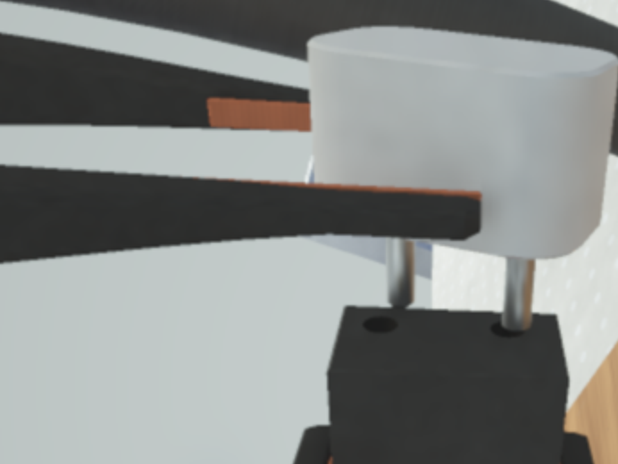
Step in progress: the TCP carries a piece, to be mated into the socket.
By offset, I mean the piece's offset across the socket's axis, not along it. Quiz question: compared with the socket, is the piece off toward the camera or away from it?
Away from it
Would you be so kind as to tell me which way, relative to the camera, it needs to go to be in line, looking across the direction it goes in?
Toward the camera
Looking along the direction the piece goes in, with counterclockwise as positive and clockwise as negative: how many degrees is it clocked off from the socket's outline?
-22°
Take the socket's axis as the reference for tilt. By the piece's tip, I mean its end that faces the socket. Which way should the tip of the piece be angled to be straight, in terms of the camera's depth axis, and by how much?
Away from the camera, 3°
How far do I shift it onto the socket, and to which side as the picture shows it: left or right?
1.9 mm to the left
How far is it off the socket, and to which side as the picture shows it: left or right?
1.9 mm to the right
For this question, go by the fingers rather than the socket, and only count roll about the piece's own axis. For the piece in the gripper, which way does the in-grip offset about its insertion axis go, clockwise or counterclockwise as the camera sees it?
clockwise
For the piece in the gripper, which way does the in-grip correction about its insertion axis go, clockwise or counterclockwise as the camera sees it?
counterclockwise
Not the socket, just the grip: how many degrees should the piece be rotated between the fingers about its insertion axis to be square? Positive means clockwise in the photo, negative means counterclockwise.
-22°
